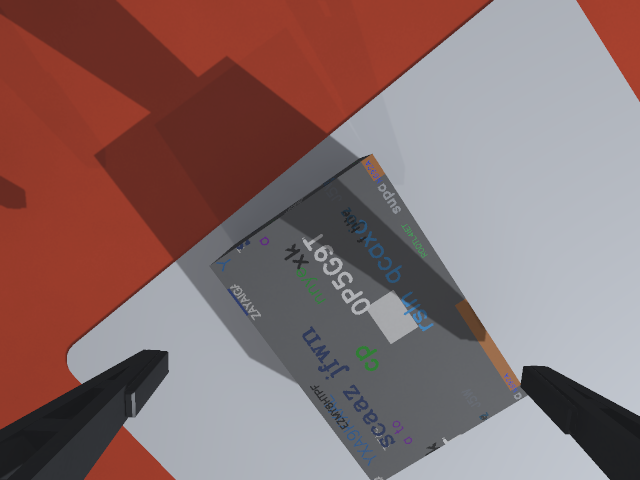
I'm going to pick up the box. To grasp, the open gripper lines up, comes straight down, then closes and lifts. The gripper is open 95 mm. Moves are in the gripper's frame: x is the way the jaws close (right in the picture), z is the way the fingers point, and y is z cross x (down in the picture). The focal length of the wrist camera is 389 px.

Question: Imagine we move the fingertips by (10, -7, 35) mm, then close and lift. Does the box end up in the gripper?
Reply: Yes

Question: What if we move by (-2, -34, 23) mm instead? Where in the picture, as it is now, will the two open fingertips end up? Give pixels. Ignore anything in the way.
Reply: (187, 223) and (490, 237)

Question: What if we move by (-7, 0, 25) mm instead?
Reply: (176, 324) and (460, 336)

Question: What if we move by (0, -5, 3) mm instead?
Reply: (173, 337) and (517, 352)
